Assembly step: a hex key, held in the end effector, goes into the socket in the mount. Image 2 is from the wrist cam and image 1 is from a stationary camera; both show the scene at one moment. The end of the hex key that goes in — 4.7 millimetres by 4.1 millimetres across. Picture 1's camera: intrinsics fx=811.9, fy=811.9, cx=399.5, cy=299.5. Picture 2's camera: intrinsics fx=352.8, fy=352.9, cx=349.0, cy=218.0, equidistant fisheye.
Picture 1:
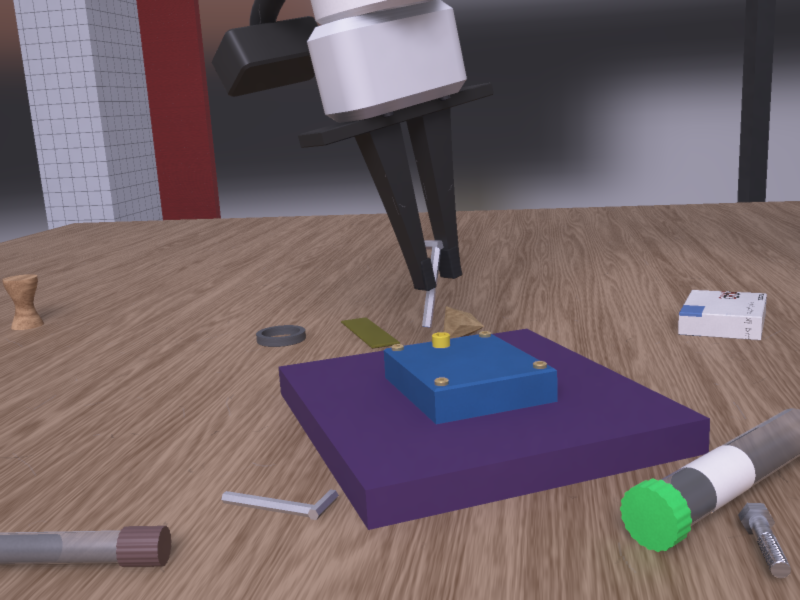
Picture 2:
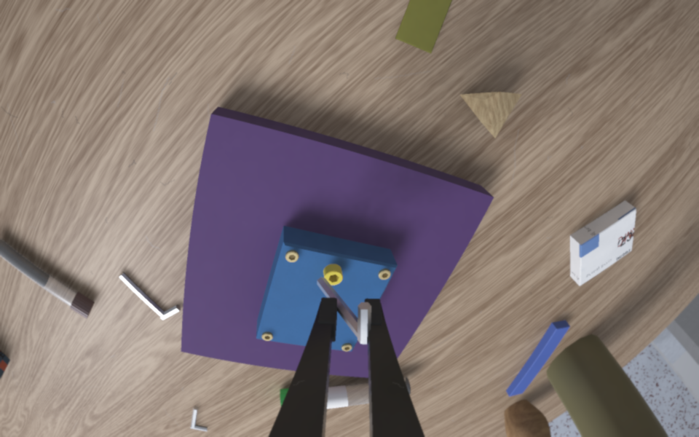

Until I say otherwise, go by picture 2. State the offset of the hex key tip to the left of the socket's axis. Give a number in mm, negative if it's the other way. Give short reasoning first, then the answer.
Leading end at (321, 280), socket at (333, 278)
Gap along the axis ≈ 4.6 mm
Pushed straight in, it lands at (320, 274)
Its miss has a component of 12.9 px left
Scale that way ≈ 2.14 px/mm
Offset = 12.9 / 2.14 = 6.0 mm
=> 6.0
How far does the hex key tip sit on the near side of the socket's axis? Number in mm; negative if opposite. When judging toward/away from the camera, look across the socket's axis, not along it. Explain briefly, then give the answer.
Picture 2: leading end at (321, 280), socket at (333, 278)
Picture 1: leading end at (426, 327), socket at (440, 334)
Let g be the gap along the axis, d the offset away from picture 2's camera, and s the offset to the right in picture 2
s ≈ -6.0 mm
In picture 2 it looks 0.0 mm out along the axis: 0.64 g + 0.77 d + 0.02 s = 0.0
In picture 1 it looks 3.9 mm out along the axis: 0.96 g - 0.19 d + 0.2 s = 3.9
Solving: g = 4.6 mm, d = -3.7 mm
=> 3.7
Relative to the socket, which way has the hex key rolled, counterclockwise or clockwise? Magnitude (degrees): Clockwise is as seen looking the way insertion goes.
Unclear from this view: somewhere between 8 degrees counterclockwise and 39 degrees counterclockwise. I'd look again from closer, or from another side.
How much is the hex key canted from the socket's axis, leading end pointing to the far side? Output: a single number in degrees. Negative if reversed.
4
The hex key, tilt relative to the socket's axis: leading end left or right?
Left
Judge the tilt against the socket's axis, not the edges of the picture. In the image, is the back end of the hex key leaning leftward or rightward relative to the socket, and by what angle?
Rightward, 18°
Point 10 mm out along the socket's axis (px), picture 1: (440, 314)
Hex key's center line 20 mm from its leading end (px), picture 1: (431, 286)
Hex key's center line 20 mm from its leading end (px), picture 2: (339, 305)
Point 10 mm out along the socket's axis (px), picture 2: (336, 292)
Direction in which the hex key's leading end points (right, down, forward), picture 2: [-0.45, -0.36, 0.82]
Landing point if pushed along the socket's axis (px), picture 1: (427, 336)
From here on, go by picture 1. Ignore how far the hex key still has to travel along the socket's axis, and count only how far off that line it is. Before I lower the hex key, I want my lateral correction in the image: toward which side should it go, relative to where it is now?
The right.
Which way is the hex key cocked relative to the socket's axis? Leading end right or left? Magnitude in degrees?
10 degrees left
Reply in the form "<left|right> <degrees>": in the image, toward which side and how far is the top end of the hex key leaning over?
right 10
